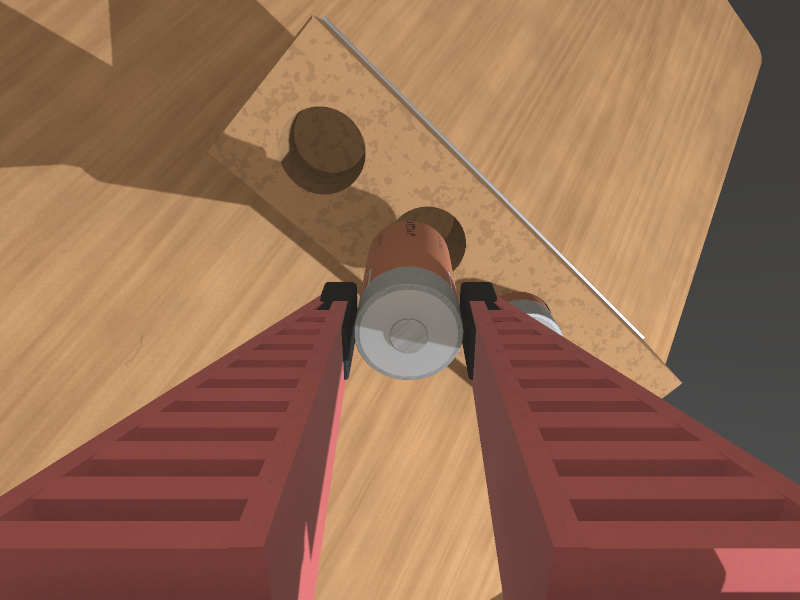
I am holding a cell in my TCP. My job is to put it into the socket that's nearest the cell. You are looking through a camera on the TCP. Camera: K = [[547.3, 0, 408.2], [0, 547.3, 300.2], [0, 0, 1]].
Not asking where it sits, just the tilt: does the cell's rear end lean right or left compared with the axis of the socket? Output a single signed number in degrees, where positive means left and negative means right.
3

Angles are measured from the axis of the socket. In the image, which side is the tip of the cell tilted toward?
Right
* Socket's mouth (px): [426, 245]
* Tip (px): [408, 259]
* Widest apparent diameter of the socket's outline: 80 px
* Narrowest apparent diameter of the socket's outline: 75 px
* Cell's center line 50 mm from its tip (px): [408, 334]
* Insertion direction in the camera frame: [-0.05, -0.42, 0.91]
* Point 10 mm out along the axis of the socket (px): [428, 255]
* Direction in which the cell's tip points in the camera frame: [0.00, -0.43, 0.91]
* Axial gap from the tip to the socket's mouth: 12.8 mm
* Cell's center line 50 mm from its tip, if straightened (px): [418, 334]
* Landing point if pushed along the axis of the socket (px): [406, 246]
